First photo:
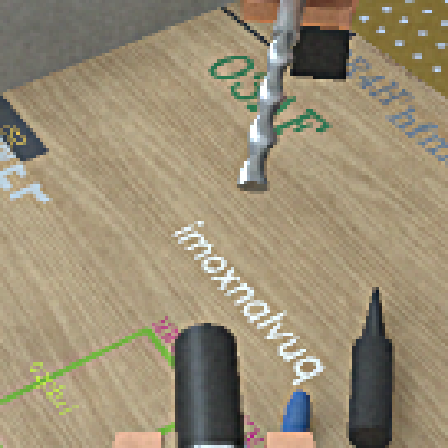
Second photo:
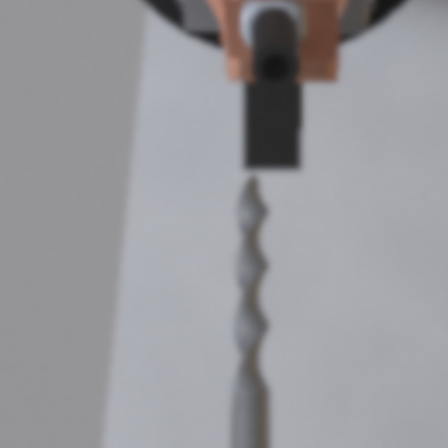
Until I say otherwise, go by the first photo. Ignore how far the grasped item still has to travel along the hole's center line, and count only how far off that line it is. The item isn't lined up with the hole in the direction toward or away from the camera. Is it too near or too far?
Too near
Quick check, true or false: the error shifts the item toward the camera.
True
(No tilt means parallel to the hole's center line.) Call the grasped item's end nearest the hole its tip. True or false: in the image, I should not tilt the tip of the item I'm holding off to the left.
True
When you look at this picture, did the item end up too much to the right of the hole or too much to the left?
right
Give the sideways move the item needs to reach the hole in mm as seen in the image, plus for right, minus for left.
-7 mm
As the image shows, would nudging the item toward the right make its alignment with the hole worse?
Yes
